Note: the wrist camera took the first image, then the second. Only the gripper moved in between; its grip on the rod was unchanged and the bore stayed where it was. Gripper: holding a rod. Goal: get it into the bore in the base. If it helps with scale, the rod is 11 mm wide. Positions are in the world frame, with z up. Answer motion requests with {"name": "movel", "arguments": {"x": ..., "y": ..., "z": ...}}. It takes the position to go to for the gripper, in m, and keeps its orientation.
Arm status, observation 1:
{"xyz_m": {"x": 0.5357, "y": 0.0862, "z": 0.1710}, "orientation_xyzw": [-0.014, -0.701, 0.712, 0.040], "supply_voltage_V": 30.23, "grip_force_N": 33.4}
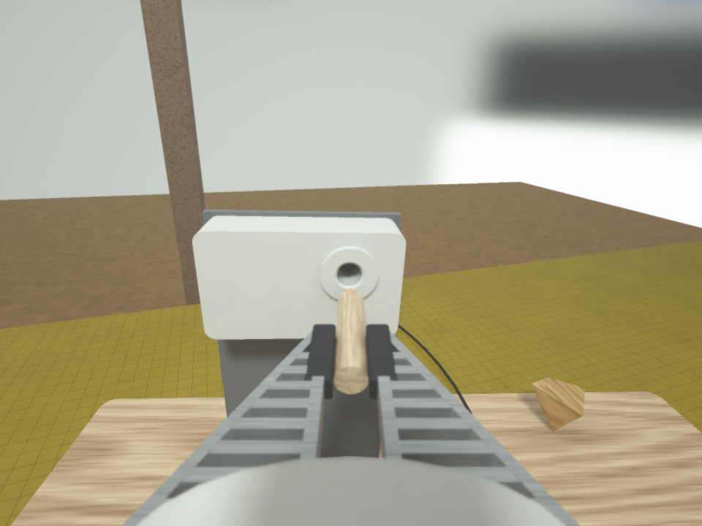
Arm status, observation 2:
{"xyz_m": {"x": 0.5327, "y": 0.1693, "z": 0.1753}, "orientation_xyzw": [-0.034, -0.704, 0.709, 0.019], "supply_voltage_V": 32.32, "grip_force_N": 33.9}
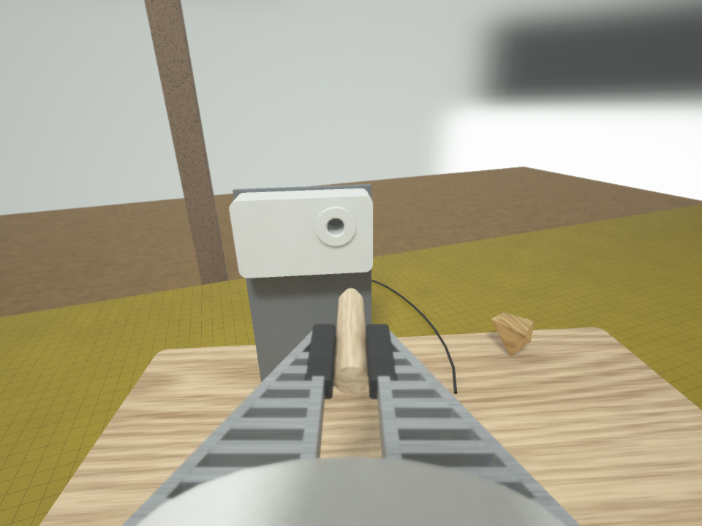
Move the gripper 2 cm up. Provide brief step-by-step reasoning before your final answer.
Now at {"x": 0.5327, "y": 0.1693, "z": 0.1753}
Move by {"x": 0.0000, "y": 0.0000, "z": 0.0200}
x: 0.5327 + 0.0000 = 0.5327
y: 0.1693 + 0.0000 = 0.1693
z: 0.1753 + 0.0200 = 0.1953
Answer: {"name": "movel", "arguments": {"x": 0.5327, "y": 0.1693, "z": 0.1953}}

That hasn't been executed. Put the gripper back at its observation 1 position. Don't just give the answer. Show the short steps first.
Now at {"x": 0.5327, "y": 0.1693, "z": 0.1753}
Move by {"x": 0.0030, "y": -0.0831, "z": -0.0043}
x: 0.5327 + 0.0030 = 0.5357
y: 0.1693 - 0.0831 = 0.0862
z: 0.1753 - 0.0043 = 0.1710
Answer: {"name": "movel", "arguments": {"x": 0.5357, "y": 0.0862, "z": 0.1710}}
